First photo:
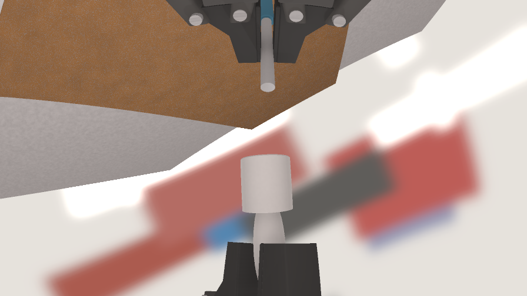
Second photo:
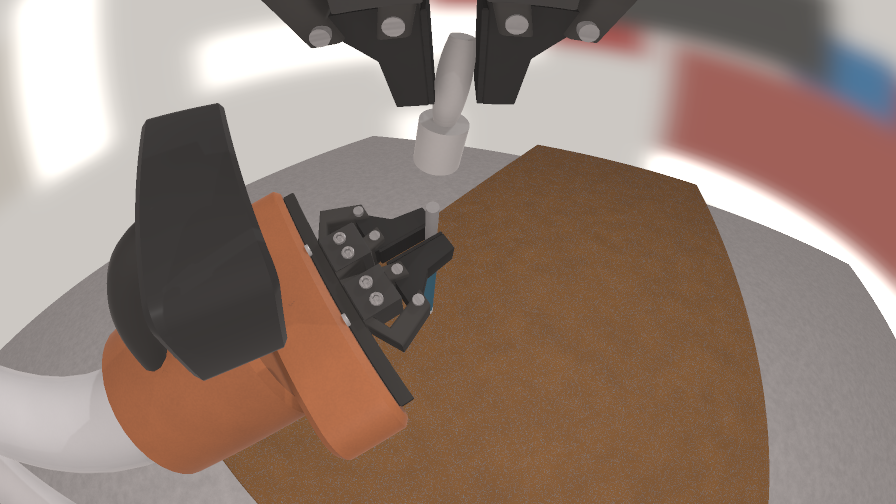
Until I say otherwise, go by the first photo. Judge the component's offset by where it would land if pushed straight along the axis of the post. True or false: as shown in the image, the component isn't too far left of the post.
False
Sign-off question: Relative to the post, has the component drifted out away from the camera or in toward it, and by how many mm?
In toward the camera, 0.7 mm
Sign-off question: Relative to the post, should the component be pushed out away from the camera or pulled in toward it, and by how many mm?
Out away from the camera, 0.7 mm
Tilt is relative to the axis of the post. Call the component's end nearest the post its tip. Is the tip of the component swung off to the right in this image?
No.
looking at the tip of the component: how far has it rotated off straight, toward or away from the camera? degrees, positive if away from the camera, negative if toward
-9°
